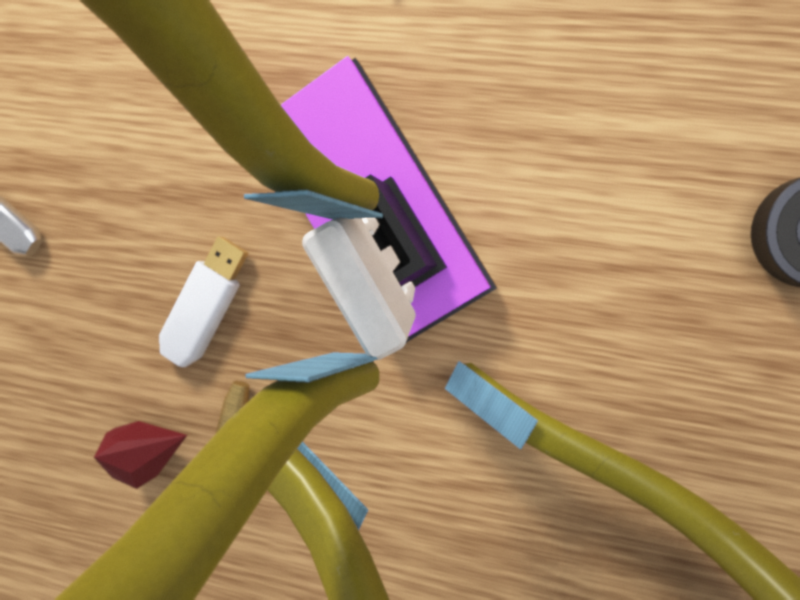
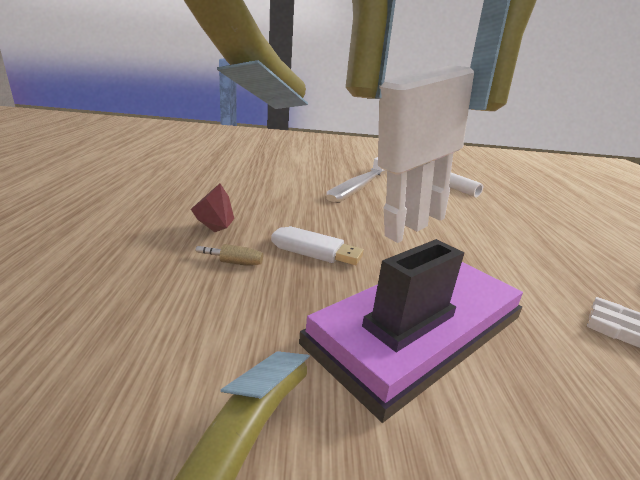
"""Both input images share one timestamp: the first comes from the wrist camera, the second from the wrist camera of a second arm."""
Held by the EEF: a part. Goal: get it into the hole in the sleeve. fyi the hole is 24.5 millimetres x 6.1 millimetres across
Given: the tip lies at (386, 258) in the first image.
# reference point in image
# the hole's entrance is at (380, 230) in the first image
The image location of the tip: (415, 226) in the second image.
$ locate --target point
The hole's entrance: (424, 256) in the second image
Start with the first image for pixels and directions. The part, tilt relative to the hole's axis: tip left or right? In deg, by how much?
Left, 5 deg

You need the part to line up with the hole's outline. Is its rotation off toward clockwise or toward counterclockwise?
It's off toward clockwise.

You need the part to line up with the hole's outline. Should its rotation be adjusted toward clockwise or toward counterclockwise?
It should be adjusted toward counterclockwise.

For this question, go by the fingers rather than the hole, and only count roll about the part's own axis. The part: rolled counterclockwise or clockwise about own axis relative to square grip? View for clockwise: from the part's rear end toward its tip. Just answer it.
Counterclockwise

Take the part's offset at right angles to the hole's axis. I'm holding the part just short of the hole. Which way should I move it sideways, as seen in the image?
Left.

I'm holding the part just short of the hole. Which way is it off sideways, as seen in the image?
Right.

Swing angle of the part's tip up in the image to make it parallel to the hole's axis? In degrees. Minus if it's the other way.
-9

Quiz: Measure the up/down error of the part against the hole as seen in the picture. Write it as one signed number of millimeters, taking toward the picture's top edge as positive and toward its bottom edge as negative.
-8.0 mm

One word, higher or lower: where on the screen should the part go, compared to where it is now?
higher
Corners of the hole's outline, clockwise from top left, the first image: (349, 200), (367, 188), (411, 261), (393, 273)
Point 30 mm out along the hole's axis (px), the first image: (350, 223)
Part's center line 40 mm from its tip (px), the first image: (357, 288)
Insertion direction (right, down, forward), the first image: [0.20, -0.06, 0.98]
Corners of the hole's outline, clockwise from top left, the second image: (394, 261), (438, 244), (452, 251), (409, 270)
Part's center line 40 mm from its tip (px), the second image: (427, 92)
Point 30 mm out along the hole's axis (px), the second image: (445, 171)
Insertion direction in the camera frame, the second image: [-0.09, 0.89, 0.45]
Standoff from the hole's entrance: 0.0133 m
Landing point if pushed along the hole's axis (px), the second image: (407, 263)
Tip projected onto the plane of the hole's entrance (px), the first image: (396, 259)

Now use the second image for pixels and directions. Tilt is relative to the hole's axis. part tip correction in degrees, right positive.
-6

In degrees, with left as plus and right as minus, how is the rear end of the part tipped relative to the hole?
+6°
